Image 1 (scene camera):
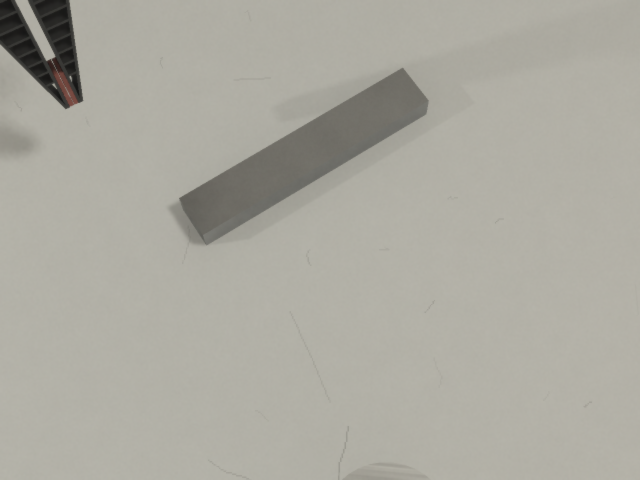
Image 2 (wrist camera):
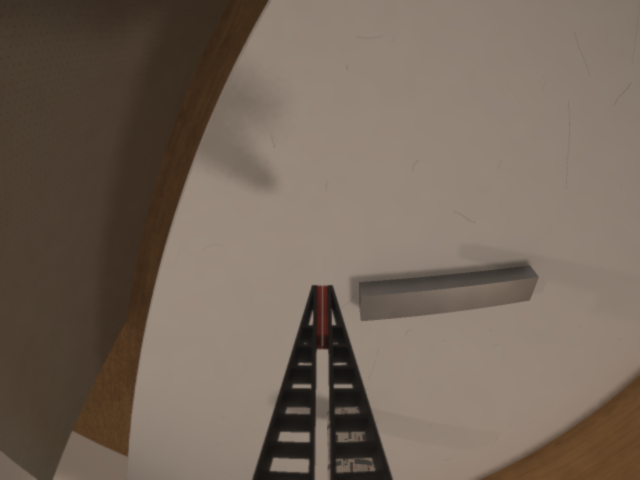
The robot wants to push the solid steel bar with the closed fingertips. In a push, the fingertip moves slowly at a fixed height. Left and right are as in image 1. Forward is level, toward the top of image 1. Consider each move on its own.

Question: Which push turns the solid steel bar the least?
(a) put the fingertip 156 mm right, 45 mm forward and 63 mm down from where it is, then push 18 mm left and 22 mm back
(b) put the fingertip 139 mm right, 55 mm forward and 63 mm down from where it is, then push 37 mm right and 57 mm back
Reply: (a)

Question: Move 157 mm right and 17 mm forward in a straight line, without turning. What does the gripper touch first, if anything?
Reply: Nothing

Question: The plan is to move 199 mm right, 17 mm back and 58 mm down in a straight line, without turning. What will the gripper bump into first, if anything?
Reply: Nothing

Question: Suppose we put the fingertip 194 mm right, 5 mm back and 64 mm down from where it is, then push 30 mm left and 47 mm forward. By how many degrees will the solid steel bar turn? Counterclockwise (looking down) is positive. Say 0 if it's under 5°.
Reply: 21

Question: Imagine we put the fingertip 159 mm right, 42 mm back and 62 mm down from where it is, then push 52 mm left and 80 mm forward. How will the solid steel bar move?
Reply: It slides, and turns counterclockwise by about 35° (seen from above).

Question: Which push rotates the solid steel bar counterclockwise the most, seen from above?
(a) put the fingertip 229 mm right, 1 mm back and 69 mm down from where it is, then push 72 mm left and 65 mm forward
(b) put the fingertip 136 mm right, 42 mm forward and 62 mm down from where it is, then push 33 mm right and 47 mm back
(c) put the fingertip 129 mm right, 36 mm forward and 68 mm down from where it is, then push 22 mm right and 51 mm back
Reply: (a)

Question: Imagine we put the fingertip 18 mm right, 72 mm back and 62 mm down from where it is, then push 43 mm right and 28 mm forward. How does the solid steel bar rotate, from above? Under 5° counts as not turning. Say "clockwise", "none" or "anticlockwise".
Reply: none

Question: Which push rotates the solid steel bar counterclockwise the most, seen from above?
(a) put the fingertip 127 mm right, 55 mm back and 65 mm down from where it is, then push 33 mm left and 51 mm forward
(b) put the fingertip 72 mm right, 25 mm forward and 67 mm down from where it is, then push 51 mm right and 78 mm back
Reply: (b)
